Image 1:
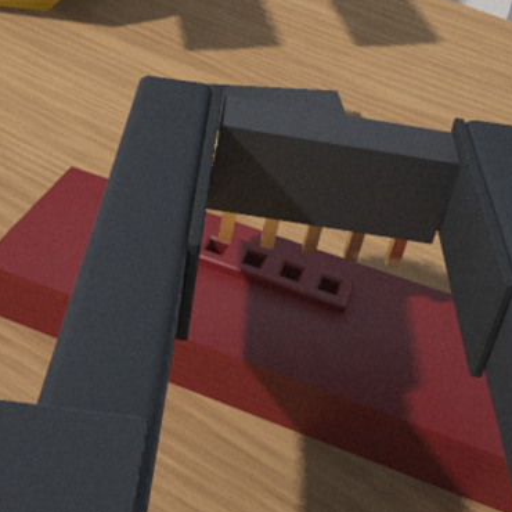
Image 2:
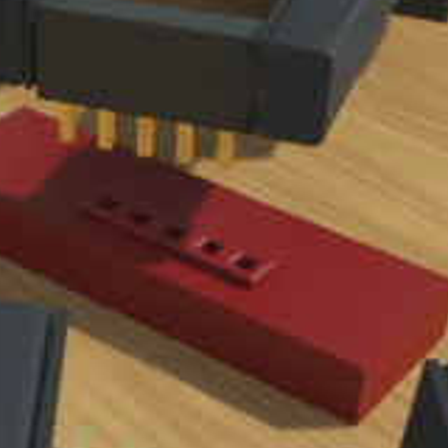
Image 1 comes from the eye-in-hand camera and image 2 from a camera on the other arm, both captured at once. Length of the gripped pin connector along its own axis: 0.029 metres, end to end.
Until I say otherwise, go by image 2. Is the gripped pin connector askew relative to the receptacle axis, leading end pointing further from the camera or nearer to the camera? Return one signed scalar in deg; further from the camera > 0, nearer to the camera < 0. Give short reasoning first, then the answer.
If it were straight, the gripped pin connector would be seen about 61° from end-on
It's seen about 63° from end-on
Its tail end leans 63 - 61 = 2° further from the camera, so its leading end points nearer to the camera
So: -2
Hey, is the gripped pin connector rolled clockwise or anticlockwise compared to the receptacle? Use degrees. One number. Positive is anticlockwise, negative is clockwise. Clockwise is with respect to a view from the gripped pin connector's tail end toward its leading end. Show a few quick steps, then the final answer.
Across its leading end, its midline runs from [62, 138] to [230, 168]
Matched to the receptacle, that would run from [75, 128] to [218, 179]
So it's rolled about 17° anticlockwise
So: 17
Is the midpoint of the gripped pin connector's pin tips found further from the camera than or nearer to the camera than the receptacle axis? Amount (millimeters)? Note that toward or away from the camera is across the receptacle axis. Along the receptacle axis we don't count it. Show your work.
Image 2: leading end at [144, 153], receptacle at [174, 230]
Image 1: leading end at [308, 249], receptacle at [253, 258]
Let g be the gap along the axis, d the offset away from image 2's camera, and s the offset to the right in image 2
s ≈ -6.6 mm
In image 2 it looks 14.6 mm out along the axis: 0.84 g + 0.54 d + 0.01 s = 14.6
In image 1 it looks 3.3 mm out along the axis: 0.75 g - 0.62 d - 0.25 s = 3.3
Solving: g = 10.8 mm, d = 10.4 mm
So: 10.4 mm further
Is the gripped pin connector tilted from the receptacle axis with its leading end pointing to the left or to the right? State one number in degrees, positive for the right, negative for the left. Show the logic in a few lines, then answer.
Leading end at [144, 153]
20 mm back along its center line: [147, 56]
If it were straight, that would be at [149, 58]
The difference has a component of 2.3 px to the left
At about 5.41 px/mm, that's 2.3 / 5.41 = 0.4 mm
Its tail end leans asin(0.4 / 20) = 1° that way, so its leading end points to the right
So: 1
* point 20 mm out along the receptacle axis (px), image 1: [267, 179]
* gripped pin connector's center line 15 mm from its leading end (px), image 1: [325, 188]
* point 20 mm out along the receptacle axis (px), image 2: [180, 138]
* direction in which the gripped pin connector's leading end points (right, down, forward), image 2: [-0.02, 0.85, 0.52]
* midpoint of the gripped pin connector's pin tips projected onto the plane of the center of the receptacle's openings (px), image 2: [142, 200]
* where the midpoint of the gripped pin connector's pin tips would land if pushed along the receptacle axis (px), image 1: [299, 292]
